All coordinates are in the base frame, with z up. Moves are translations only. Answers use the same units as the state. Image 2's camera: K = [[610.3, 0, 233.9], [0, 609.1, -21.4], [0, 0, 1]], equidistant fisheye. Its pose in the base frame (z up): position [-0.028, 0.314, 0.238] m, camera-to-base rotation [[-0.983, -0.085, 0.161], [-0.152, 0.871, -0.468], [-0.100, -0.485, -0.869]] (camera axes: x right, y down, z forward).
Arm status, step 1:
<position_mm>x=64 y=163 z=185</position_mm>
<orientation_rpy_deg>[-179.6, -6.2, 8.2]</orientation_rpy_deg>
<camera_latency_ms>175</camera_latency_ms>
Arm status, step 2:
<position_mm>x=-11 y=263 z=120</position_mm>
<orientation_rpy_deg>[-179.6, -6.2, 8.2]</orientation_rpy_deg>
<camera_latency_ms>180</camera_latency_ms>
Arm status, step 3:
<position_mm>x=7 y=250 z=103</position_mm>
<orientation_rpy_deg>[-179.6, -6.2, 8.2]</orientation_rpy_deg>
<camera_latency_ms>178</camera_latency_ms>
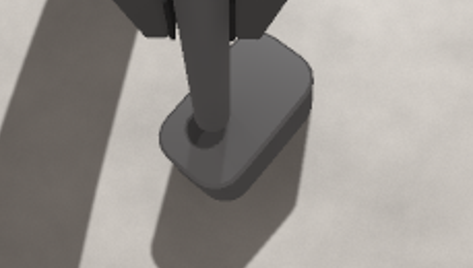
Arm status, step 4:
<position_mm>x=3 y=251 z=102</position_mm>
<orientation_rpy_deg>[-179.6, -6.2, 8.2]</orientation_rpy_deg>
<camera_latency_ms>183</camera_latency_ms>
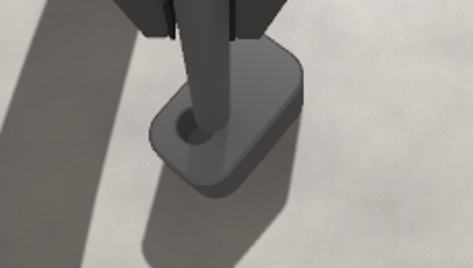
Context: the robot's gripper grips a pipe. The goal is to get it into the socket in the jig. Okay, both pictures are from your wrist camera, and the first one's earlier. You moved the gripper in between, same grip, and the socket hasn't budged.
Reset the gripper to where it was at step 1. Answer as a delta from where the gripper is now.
x=61 y=-88 z=83

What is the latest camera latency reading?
183 ms
